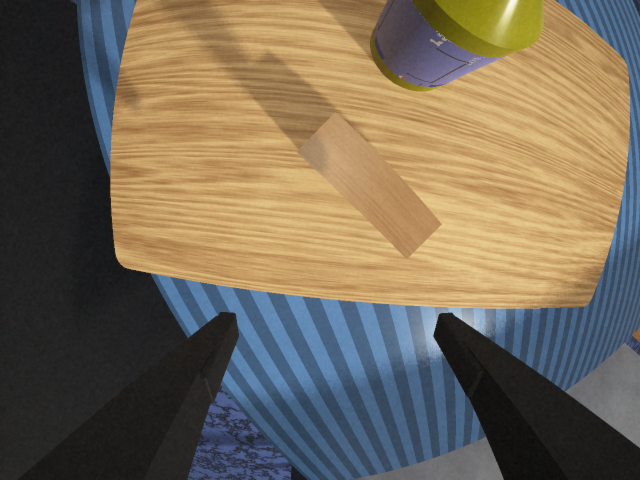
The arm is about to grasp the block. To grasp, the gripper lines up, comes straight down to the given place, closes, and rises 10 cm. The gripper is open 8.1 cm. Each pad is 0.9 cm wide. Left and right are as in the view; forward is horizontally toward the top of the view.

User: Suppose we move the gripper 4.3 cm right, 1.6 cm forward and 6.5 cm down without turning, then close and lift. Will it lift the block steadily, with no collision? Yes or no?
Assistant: No
